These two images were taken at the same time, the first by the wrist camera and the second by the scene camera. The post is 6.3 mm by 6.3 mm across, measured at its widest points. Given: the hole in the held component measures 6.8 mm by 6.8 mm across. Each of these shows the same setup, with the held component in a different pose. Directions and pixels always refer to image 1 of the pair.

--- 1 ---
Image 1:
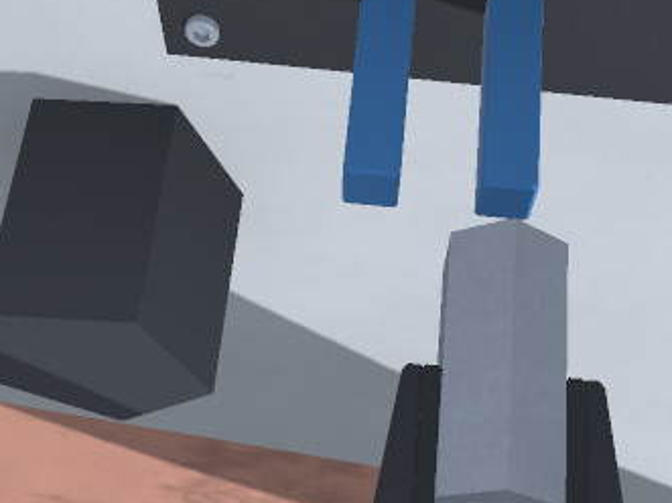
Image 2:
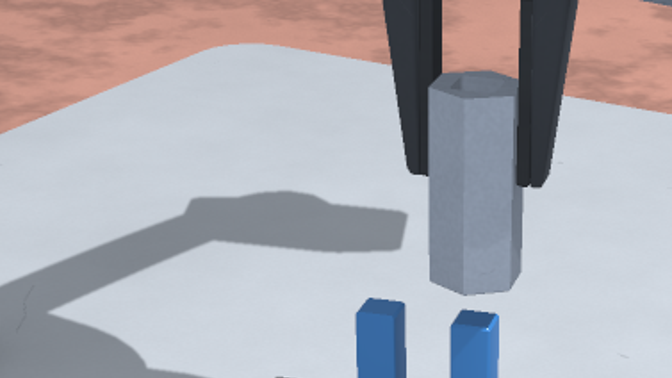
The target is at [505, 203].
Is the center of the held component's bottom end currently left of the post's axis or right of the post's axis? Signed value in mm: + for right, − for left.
0
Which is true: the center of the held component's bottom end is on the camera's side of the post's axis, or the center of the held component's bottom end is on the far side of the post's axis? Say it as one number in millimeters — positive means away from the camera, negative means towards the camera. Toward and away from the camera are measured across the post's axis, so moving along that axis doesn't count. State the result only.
0
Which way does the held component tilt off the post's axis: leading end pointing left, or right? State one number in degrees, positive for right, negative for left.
0
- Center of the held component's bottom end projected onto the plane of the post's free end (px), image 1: [505, 203]
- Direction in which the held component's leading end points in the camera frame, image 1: [0.07, -0.93, 0.36]

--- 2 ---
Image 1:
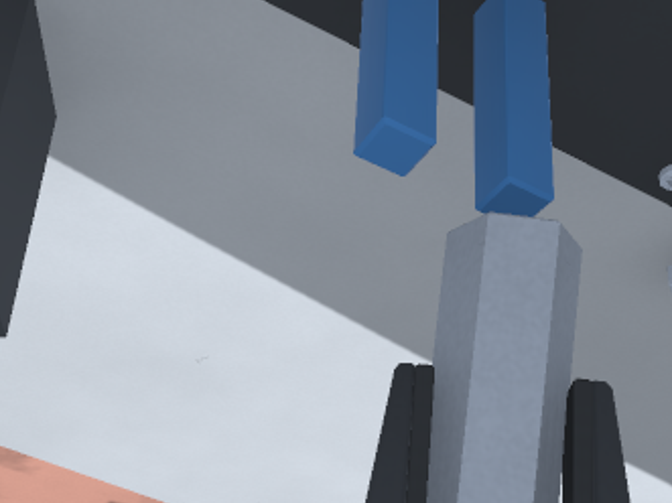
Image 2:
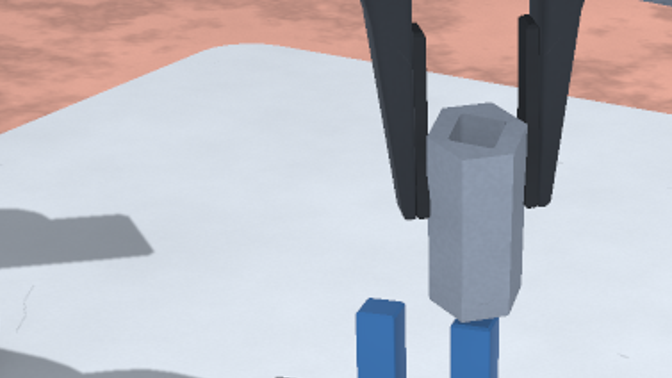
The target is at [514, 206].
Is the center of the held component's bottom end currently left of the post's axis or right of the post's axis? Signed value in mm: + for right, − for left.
0
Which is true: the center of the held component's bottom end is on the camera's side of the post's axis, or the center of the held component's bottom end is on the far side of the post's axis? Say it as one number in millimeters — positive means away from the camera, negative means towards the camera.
0
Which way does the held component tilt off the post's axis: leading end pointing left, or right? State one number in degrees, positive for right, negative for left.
7
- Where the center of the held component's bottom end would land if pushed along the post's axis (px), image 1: [514, 207]
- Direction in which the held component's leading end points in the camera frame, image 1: [0.12, -0.98, 0.15]

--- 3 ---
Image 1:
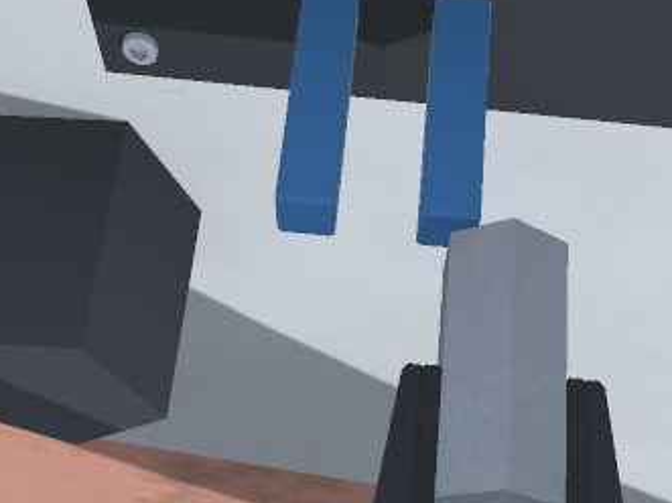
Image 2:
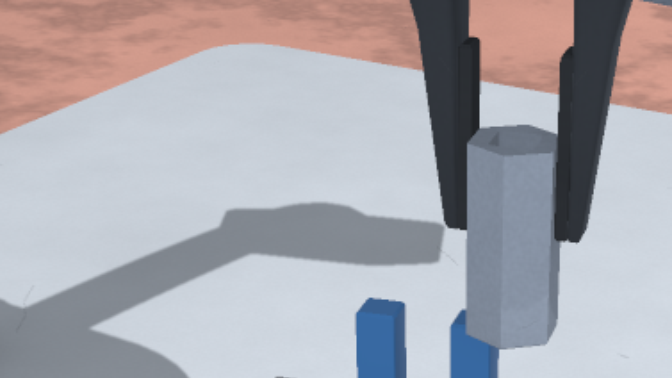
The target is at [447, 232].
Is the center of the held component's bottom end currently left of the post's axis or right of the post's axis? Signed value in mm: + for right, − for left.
6
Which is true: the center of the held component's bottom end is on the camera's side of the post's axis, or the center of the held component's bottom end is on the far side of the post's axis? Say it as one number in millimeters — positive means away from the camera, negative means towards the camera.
4
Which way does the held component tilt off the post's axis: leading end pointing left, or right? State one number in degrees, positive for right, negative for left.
0
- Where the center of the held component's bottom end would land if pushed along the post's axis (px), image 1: [503, 253]
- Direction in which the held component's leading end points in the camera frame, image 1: [0.07, -0.93, 0.36]

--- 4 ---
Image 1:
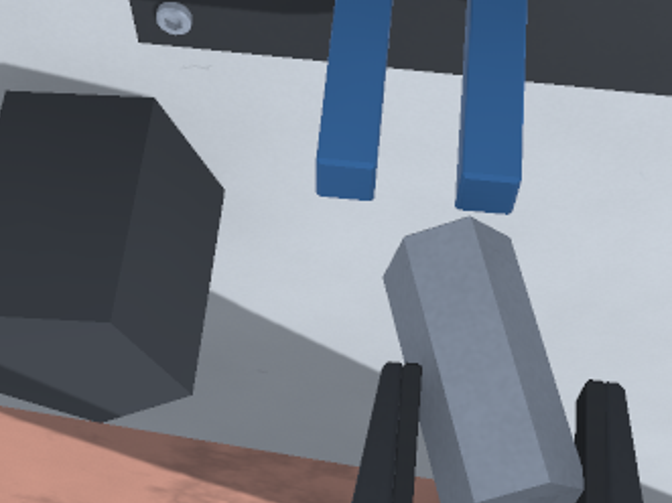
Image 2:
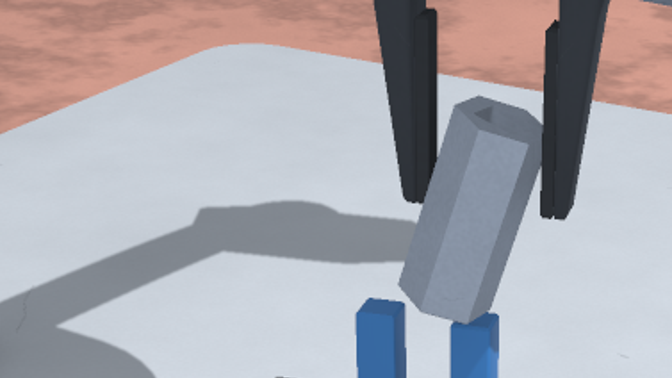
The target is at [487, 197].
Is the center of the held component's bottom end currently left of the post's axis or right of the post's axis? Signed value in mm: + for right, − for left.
-4
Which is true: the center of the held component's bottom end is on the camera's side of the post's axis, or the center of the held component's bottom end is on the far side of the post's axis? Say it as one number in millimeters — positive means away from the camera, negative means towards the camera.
4
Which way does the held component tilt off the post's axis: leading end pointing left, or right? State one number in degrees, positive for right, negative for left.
-17
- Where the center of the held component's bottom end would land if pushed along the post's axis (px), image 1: [447, 218]
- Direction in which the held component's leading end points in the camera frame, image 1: [-0.22, -0.91, 0.35]

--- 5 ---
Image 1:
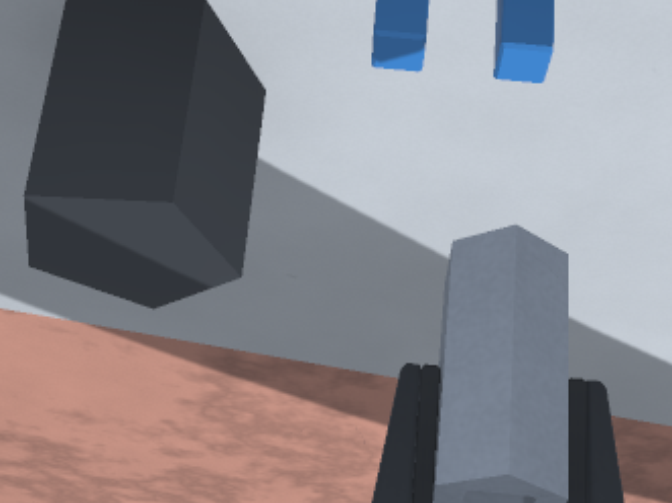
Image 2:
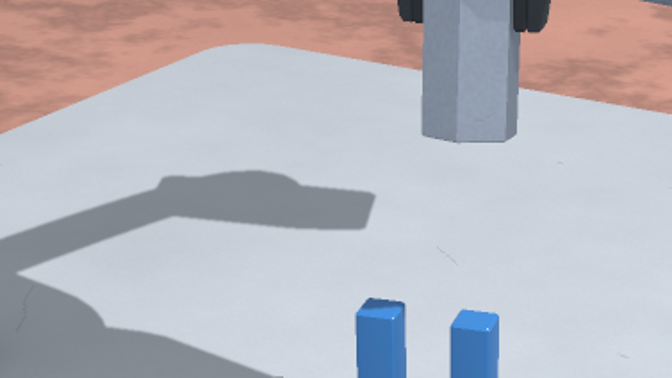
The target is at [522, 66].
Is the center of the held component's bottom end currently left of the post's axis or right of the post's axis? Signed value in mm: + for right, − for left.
-1
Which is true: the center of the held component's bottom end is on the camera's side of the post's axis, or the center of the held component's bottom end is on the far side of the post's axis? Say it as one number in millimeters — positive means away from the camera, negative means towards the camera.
-2
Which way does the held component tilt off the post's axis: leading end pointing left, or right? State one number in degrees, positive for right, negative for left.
0
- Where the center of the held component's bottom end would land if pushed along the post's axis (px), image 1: [512, 57]
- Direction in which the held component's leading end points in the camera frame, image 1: [0.08, -0.88, 0.47]
